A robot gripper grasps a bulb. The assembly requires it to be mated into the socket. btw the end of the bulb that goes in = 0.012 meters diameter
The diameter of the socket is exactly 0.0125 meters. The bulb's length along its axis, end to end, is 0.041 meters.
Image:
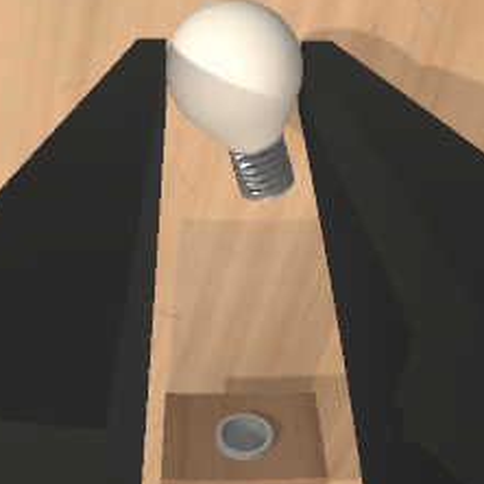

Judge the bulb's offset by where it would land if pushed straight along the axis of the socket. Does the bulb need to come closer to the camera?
Yes.
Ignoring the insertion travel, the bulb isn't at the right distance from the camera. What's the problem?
It's too far from the camera.
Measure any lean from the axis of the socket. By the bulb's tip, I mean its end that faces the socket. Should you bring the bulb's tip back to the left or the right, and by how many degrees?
The left, 17.2°
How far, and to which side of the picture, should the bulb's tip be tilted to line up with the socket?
17.2° to the left
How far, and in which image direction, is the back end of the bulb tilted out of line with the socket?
17.2° to the left
